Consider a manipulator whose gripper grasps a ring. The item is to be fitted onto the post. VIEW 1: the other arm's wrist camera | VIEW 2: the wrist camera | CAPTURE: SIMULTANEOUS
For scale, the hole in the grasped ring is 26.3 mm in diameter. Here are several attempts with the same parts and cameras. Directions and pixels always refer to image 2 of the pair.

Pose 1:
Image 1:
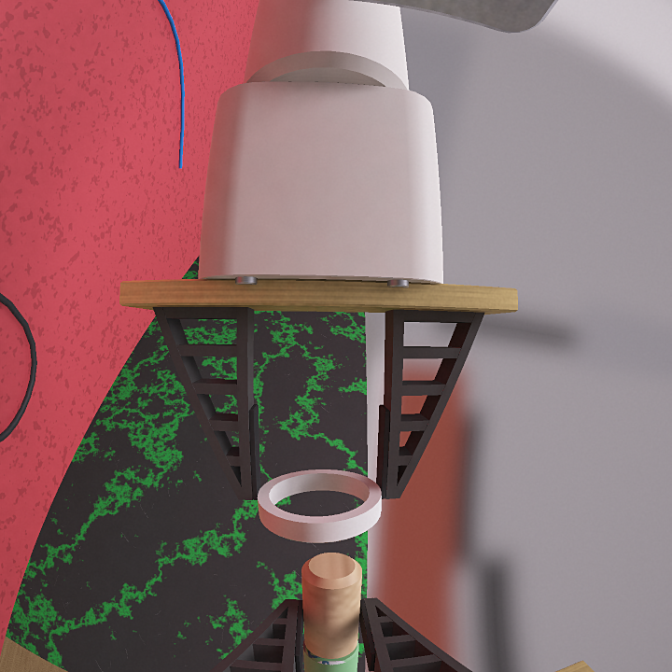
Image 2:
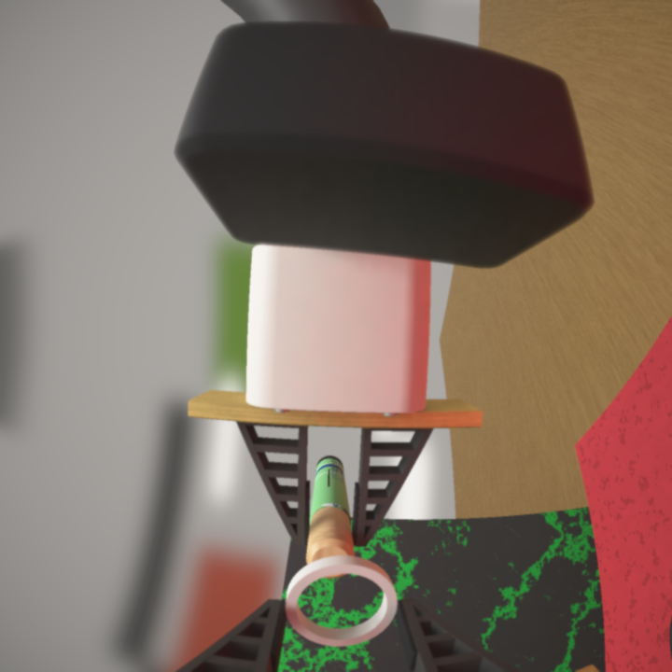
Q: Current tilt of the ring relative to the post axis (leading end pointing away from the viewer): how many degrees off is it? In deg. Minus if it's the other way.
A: 0
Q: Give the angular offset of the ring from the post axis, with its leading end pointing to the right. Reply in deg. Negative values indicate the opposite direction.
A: -2
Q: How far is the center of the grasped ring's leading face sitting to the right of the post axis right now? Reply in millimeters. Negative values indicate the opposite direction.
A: 3
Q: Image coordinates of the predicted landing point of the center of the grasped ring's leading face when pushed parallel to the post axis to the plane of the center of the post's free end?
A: (339, 574)
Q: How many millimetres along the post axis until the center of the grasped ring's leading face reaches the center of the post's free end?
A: 15 mm

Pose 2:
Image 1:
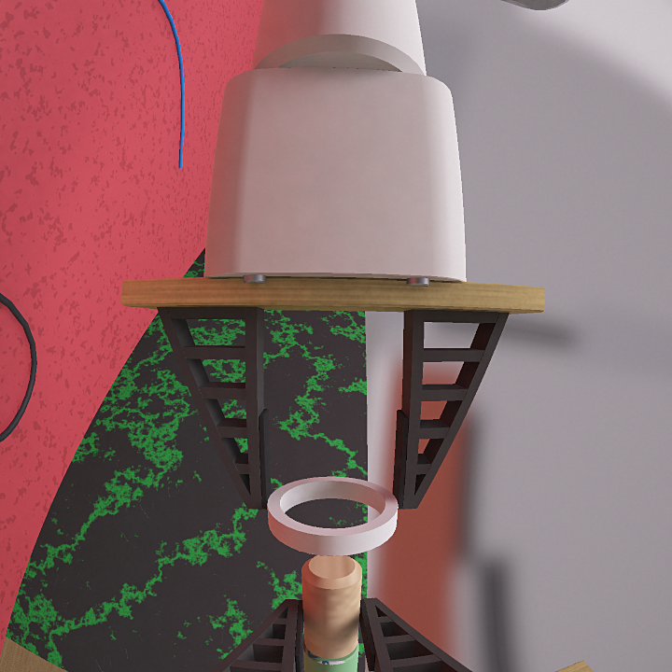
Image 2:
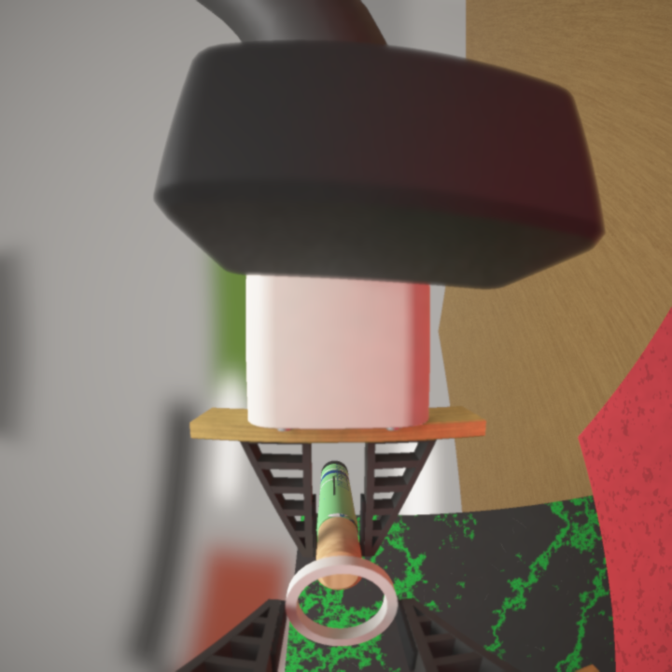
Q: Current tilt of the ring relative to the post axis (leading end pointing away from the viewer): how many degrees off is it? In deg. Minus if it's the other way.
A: 0
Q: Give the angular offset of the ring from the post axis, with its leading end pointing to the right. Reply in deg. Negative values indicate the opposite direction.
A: 0
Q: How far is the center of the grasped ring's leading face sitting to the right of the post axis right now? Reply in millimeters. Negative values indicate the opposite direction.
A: 0
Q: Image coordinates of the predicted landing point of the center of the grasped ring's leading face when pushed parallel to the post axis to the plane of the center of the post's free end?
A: (339, 574)
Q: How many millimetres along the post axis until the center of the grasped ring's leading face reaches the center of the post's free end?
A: 15 mm

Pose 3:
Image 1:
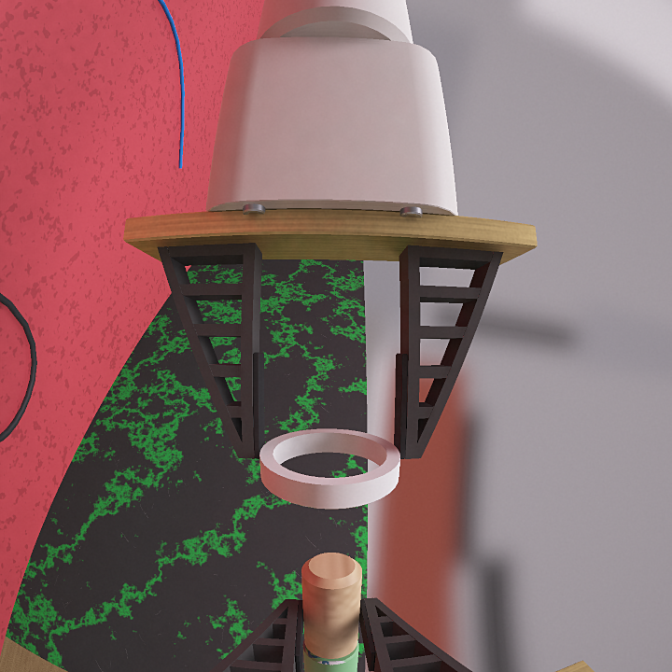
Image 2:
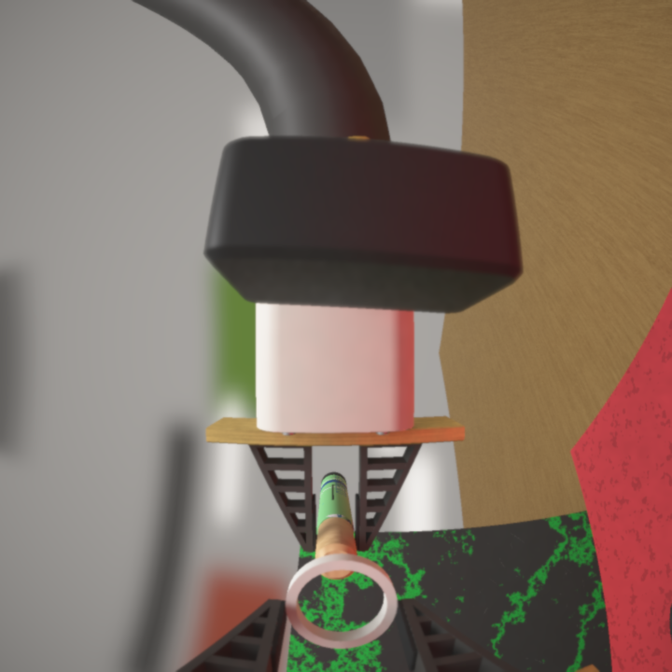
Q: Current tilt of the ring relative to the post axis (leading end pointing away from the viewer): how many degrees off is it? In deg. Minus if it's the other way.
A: 4
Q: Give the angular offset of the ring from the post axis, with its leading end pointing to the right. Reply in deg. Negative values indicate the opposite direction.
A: 0
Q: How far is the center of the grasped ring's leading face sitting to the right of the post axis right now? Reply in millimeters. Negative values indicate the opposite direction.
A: 1
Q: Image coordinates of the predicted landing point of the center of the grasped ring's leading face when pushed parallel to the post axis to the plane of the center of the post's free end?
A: (339, 559)
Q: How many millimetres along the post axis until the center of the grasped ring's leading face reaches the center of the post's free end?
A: 29 mm
